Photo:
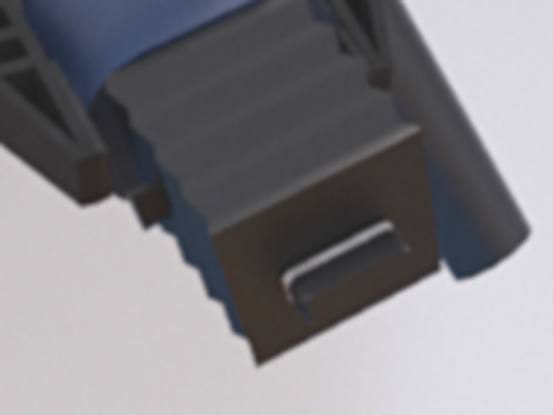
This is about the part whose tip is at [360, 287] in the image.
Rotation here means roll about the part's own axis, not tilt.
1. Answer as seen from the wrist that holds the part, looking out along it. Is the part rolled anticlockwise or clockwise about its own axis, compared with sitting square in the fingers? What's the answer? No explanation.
Clockwise

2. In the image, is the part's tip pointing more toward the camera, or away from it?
Toward
